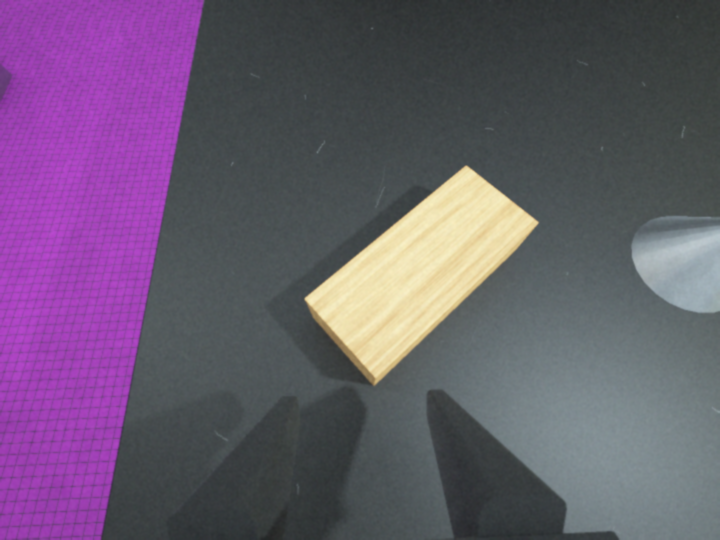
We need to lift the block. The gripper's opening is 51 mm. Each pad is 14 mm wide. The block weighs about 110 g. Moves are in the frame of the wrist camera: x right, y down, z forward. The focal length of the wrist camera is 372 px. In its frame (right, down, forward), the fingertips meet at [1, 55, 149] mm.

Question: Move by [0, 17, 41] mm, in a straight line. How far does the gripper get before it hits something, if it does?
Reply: About 40 mm

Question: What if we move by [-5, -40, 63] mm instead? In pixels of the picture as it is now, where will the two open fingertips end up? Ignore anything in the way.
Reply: [308, 297] and [397, 294]

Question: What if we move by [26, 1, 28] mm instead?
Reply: [363, 390] and [470, 385]

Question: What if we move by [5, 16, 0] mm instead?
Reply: [312, 448] and [439, 442]

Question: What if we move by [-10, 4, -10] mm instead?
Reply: [269, 430] and [405, 424]

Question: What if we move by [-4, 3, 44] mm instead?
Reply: [305, 383] and [403, 378]

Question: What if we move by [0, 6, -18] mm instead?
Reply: [290, 444] and [435, 437]

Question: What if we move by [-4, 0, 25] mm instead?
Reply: [299, 389] and [408, 384]

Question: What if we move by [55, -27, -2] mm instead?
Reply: [437, 342] and [565, 337]
